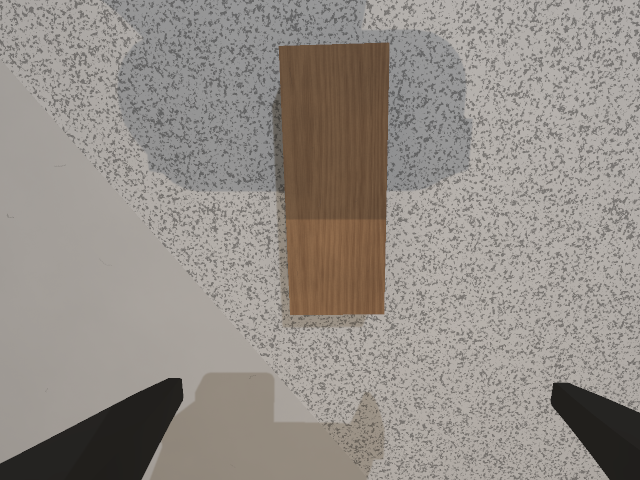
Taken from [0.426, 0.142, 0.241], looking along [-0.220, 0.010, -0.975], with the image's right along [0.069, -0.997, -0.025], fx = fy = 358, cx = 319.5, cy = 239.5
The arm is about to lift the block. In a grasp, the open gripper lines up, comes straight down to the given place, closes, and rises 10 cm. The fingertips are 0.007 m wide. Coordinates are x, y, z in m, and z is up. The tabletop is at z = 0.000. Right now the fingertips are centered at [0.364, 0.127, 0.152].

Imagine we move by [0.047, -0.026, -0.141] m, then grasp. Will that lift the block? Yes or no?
No
